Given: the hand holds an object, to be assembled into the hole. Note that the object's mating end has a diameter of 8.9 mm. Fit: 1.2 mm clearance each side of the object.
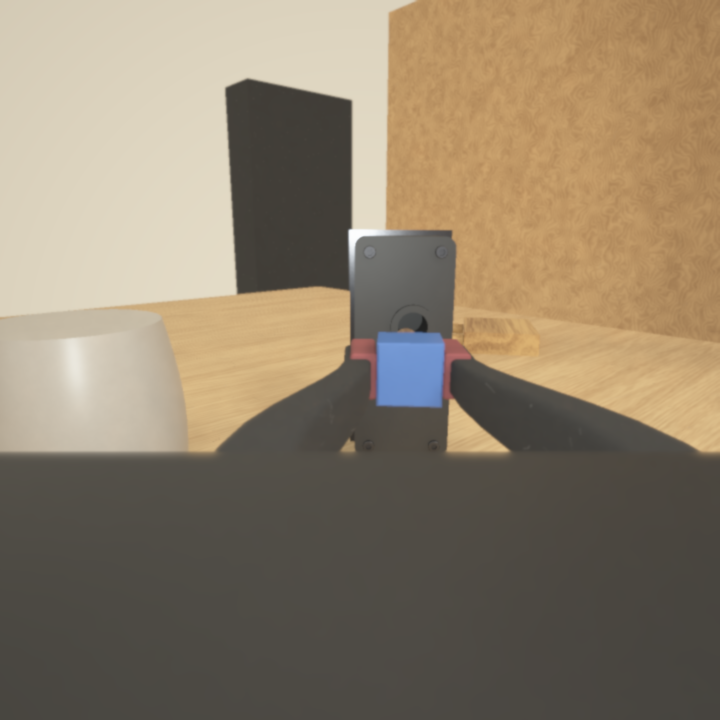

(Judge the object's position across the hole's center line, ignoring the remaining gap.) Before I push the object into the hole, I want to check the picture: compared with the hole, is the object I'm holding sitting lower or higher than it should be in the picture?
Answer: lower

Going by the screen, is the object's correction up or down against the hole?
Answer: The correction is up on the screen.

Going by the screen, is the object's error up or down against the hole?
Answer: The error is down on the screen.

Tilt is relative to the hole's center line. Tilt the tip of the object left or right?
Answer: Left

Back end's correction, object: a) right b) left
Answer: a

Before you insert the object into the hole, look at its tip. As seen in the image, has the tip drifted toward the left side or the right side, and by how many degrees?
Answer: The right side, 4 degrees

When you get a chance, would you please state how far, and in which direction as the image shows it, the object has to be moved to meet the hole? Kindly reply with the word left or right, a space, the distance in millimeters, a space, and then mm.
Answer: right 4 mm

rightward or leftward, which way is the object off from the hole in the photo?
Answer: leftward
